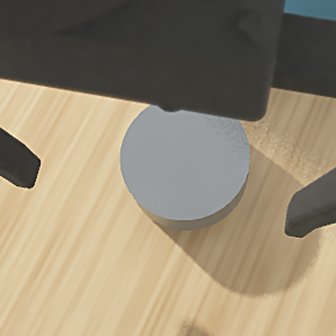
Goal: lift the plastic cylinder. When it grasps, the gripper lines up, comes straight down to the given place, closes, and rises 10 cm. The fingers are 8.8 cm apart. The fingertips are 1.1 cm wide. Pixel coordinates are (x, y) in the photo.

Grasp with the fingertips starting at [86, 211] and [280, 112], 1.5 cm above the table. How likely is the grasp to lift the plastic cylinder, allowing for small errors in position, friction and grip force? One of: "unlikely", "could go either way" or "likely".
likely
